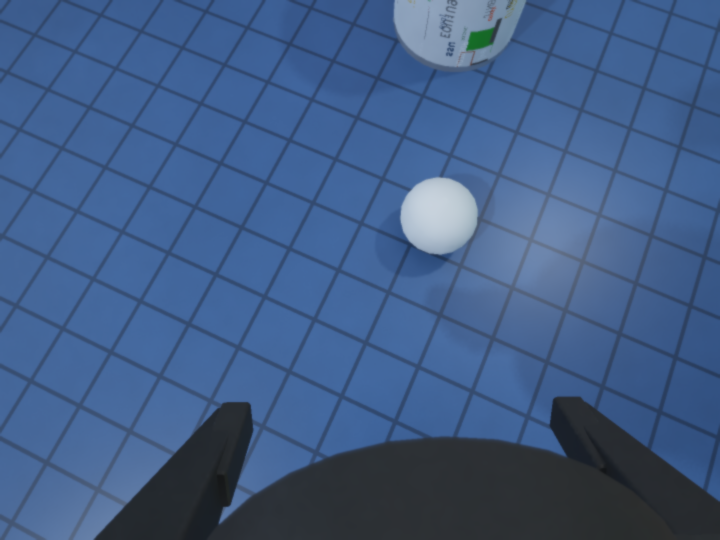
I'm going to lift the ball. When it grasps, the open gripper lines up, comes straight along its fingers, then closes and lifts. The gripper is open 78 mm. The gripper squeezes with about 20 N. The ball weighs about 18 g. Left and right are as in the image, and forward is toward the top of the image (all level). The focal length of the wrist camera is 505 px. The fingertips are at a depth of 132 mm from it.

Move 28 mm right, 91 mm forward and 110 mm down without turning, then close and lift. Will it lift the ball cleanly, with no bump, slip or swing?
Yes

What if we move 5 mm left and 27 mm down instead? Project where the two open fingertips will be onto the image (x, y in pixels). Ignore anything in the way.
(255, 415) and (504, 411)

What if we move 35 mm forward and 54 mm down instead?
(287, 320) and (491, 317)

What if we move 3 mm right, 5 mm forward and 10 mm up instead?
(256, 394) and (575, 388)
